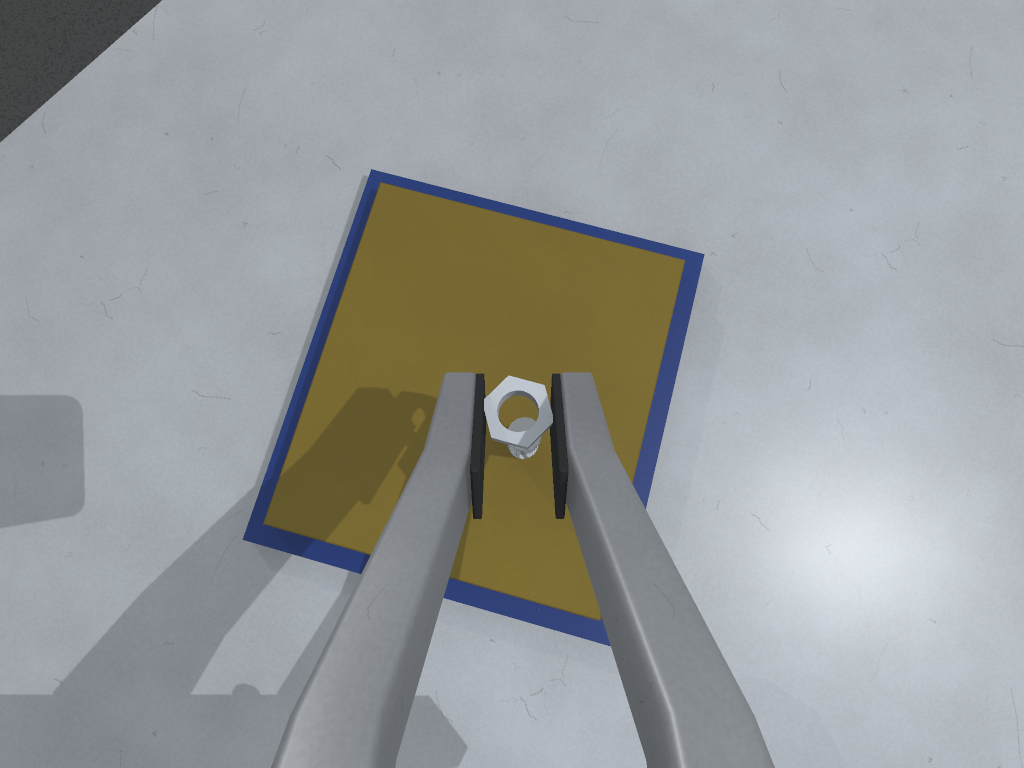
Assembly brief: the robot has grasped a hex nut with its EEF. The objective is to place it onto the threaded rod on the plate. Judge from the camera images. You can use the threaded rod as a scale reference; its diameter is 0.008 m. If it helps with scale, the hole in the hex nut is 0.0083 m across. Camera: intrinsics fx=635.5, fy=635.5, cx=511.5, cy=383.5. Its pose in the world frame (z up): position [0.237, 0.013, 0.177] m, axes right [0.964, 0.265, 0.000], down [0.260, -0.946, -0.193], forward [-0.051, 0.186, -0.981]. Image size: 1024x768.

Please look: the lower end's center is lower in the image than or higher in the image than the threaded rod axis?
Higher

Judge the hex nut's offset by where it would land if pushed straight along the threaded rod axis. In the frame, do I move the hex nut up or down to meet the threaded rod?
down

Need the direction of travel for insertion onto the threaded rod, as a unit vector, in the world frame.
[0.00, 0.00, -1.00]

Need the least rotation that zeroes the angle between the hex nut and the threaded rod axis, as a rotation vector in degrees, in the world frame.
[-2, 1, 0]

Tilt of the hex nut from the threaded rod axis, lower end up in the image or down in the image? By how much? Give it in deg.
1° up
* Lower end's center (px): (518, 415)
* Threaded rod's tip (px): (524, 434)
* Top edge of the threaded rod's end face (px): (524, 417)
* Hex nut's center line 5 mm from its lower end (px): (518, 412)
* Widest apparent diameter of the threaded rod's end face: 34 px
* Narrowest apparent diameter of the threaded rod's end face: 34 px
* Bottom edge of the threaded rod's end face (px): (524, 451)
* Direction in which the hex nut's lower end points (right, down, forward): [0.02, 0.17, 0.99]
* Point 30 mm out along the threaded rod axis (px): (527, 414)

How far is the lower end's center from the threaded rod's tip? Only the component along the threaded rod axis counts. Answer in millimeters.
Hard to tell when looking along the axis: roughly 2 to 17 mm. A look from the side would settle it.
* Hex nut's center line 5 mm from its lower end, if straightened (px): (518, 411)
